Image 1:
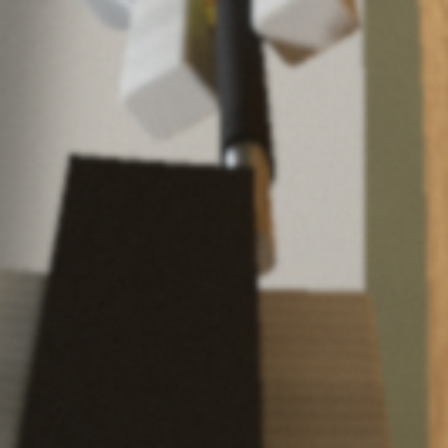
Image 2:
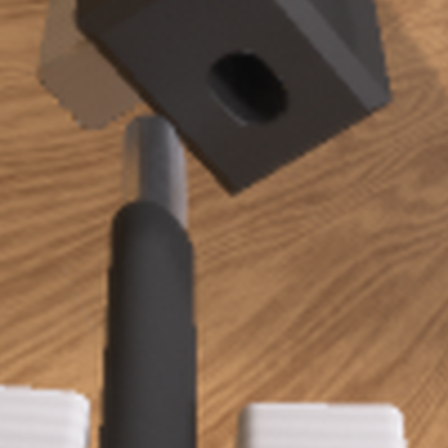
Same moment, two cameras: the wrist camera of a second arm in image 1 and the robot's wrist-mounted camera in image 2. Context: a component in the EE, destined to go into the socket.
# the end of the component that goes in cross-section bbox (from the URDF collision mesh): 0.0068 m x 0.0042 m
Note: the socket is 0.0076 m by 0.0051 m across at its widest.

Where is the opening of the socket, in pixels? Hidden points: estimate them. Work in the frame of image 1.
(155, 252)

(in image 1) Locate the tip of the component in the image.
(253, 254)

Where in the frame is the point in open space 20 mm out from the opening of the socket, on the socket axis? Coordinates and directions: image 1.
(164, 131)

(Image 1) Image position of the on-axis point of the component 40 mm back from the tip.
(240, 40)

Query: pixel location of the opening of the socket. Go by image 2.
(248, 89)

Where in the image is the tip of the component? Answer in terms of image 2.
(154, 144)

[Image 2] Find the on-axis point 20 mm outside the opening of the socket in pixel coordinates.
(253, 237)

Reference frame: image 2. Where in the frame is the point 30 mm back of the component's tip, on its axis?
(150, 384)

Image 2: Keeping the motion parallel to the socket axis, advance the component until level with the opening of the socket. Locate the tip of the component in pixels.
(154, 142)

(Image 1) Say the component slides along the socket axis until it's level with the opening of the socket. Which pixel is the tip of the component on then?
(253, 256)

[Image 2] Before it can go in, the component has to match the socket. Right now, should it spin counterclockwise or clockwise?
counterclockwise

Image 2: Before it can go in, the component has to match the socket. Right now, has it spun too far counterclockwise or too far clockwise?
clockwise

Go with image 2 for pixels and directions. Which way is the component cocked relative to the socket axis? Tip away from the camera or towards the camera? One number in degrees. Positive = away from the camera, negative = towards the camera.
0

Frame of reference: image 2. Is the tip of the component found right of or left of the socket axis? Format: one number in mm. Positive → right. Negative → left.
-7.8

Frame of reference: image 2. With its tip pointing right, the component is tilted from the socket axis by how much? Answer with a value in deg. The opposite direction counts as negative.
-1

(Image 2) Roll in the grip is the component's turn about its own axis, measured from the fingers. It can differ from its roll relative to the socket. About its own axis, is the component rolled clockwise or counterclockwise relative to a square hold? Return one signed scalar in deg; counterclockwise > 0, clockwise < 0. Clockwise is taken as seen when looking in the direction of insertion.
23

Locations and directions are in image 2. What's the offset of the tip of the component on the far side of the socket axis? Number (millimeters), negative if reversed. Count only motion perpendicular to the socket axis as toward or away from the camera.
5.5

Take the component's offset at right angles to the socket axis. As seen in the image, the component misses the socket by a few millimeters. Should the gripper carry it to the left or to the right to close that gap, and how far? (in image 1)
To the left, 9.5 mm

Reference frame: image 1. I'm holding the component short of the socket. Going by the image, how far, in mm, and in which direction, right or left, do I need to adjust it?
9.5 mm, left
